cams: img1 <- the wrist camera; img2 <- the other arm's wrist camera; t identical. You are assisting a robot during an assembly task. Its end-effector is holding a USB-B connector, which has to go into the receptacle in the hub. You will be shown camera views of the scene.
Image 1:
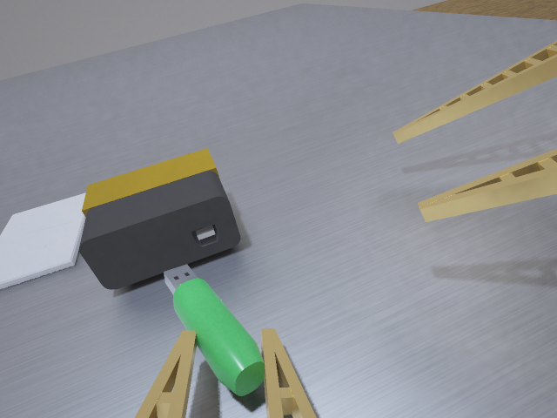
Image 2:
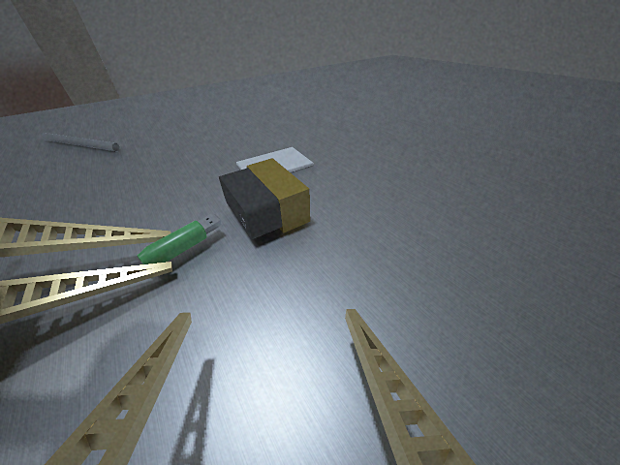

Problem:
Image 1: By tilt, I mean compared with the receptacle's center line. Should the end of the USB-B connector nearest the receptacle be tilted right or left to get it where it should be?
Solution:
right
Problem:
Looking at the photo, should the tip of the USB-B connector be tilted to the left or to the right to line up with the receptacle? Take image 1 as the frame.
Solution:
To the right.
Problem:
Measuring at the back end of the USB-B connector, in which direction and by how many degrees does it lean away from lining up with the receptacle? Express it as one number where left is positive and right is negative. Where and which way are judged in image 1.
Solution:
-17°
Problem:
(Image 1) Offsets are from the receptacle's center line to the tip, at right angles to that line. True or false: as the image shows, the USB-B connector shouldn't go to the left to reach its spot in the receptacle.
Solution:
True
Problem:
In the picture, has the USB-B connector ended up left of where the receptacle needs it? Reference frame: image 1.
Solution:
Yes
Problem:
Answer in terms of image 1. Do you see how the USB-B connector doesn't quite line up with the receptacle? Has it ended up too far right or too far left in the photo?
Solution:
It's ended up too far left.
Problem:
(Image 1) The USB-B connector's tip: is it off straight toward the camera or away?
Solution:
Away, by 4°.
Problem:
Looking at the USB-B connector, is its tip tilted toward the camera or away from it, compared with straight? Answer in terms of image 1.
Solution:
away
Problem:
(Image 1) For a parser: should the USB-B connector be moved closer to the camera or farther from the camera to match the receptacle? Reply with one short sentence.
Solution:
It should be moved closer to the camera.
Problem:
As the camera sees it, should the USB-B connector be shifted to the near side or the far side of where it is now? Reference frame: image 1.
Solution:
the near side
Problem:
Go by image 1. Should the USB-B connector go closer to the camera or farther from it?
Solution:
Closer
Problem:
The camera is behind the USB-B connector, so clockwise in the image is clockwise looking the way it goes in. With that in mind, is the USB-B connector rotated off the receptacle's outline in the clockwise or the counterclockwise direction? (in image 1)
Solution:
It's rotated off in the clockwise direction.
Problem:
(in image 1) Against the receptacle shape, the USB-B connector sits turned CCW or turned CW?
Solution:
CW
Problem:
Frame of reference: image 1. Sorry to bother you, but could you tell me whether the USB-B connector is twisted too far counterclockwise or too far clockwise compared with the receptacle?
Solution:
Clockwise
